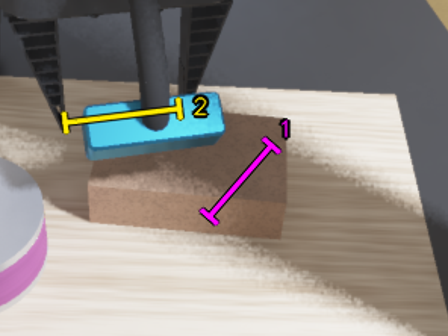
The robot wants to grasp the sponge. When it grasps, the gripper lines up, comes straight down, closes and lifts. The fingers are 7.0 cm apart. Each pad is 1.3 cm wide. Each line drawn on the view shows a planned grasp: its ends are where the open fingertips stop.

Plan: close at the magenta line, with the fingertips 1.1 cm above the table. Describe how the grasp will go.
A finger hits the sponge on the way in.
